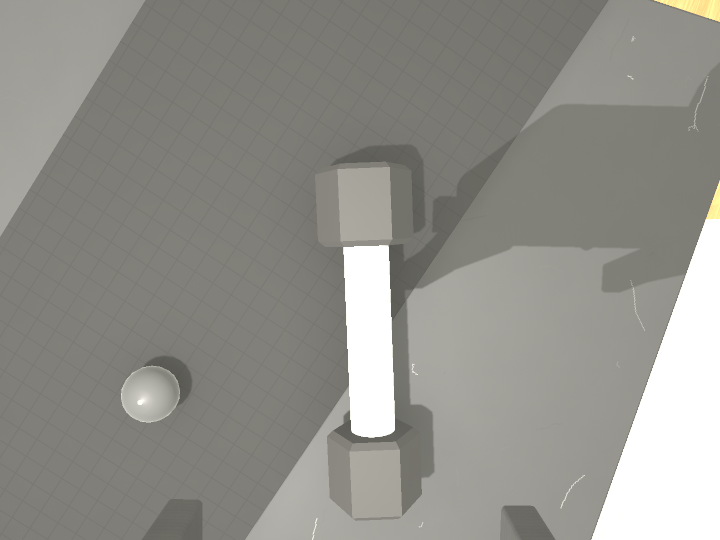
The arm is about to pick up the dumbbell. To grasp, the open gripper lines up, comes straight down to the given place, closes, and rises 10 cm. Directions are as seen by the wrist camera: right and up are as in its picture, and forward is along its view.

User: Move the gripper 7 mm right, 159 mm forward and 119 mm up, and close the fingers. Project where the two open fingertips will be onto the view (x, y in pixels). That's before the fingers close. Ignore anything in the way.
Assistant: [302, 161] and [436, 164]

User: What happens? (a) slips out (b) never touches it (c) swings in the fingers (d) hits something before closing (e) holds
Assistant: a

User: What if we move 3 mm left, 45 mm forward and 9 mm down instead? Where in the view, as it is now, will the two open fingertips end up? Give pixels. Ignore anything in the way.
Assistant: [234, 486] and [457, 490]

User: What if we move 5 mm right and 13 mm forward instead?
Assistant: [235, 498] and [505, 503]

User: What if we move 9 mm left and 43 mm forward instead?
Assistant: [215, 459] and [438, 463]

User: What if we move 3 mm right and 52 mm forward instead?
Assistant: [255, 450] and [468, 454]

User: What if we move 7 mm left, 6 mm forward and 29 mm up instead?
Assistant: [182, 398] and [466, 403]

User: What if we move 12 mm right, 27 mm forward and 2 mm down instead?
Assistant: [270, 485] and [516, 490]
